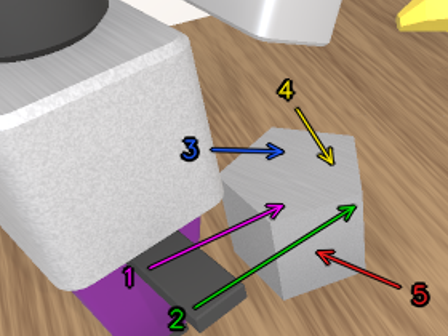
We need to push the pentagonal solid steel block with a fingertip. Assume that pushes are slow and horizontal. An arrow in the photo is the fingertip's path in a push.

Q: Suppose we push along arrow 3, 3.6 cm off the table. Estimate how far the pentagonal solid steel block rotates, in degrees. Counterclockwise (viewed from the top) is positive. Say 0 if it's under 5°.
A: -21
